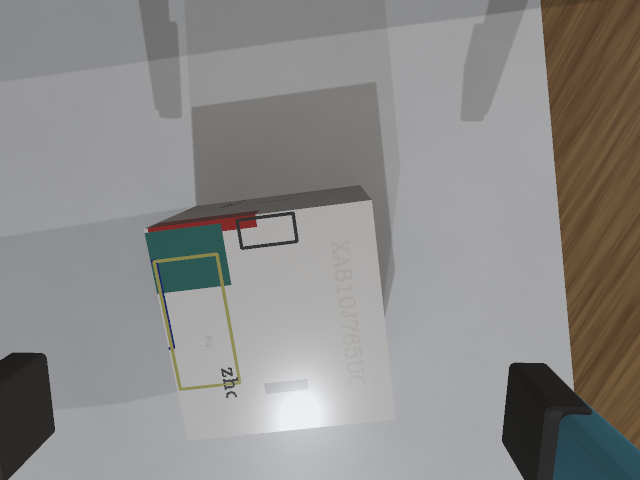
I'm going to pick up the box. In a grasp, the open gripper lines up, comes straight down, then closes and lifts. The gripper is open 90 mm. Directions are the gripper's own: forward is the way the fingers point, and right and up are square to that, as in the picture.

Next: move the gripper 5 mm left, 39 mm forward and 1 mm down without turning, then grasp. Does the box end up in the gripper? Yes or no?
No

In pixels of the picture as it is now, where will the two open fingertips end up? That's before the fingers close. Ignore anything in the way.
(116, 323) and (433, 329)

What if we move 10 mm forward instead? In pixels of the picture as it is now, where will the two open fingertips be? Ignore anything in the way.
(80, 368) and (486, 377)
